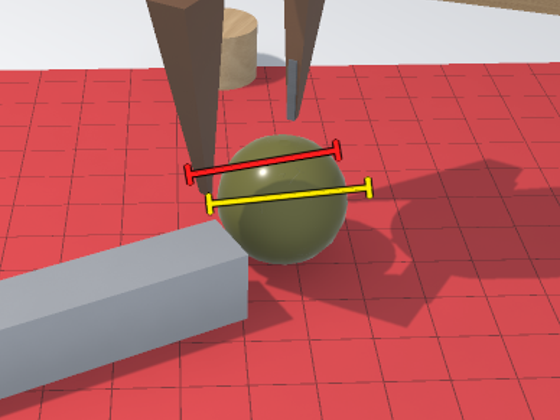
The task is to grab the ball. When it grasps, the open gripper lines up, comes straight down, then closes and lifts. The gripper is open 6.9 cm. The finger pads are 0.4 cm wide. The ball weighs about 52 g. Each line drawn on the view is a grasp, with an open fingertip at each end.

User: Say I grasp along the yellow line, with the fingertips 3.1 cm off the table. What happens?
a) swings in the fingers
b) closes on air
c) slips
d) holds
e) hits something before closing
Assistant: d
